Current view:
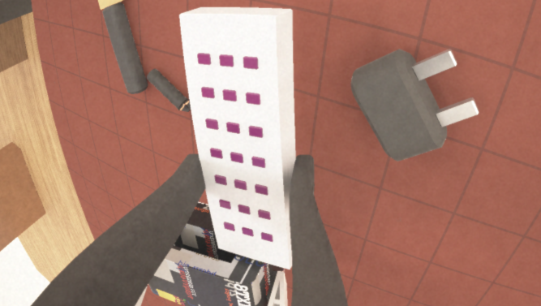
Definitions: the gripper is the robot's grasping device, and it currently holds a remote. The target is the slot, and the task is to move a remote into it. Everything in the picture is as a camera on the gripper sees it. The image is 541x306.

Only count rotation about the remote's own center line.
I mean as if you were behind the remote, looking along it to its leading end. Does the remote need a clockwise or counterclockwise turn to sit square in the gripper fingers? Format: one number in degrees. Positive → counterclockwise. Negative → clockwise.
17.4
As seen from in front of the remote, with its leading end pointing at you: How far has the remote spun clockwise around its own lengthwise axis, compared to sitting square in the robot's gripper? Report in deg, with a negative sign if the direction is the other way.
-17.4
